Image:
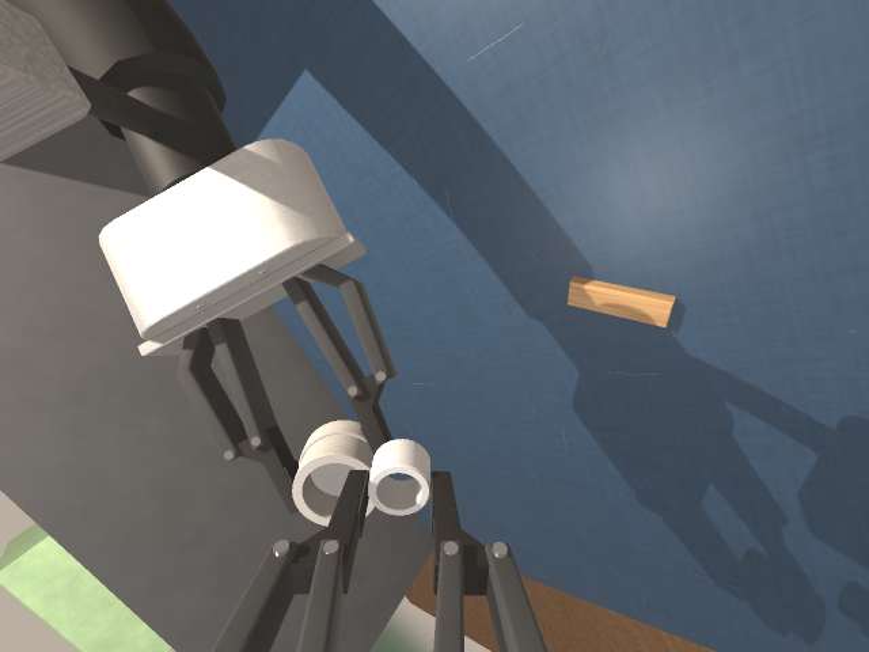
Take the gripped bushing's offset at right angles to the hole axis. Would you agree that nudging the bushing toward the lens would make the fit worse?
Yes
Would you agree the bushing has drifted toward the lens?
Yes
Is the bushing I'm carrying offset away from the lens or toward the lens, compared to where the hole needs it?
It's offset toward the lens.
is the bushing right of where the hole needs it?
yes
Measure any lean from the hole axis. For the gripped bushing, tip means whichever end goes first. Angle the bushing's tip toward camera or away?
away
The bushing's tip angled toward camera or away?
toward
